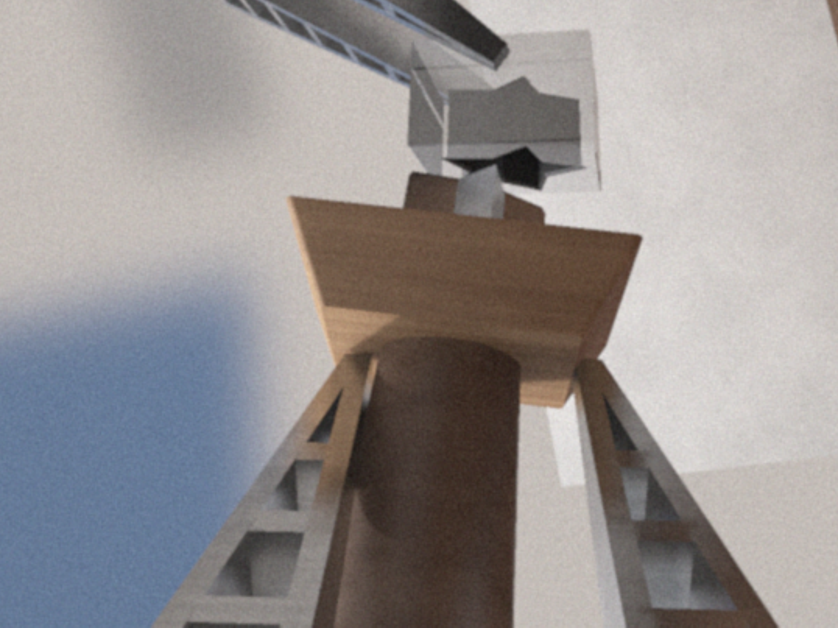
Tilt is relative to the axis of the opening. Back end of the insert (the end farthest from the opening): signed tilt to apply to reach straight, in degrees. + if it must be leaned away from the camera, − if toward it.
15°
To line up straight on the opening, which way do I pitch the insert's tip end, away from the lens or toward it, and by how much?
Toward the lens, 15°
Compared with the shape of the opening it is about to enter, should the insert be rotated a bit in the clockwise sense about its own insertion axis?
No
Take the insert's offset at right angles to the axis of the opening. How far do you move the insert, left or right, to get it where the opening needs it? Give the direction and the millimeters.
8.1 mm right
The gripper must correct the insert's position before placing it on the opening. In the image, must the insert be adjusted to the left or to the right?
To the right
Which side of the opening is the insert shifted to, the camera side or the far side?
The camera side, 29.4 mm.
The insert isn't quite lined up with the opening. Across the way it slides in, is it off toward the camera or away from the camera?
toward
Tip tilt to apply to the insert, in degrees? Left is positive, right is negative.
+5°
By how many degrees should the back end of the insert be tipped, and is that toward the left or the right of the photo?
5°, toward the right.
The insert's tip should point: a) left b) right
a
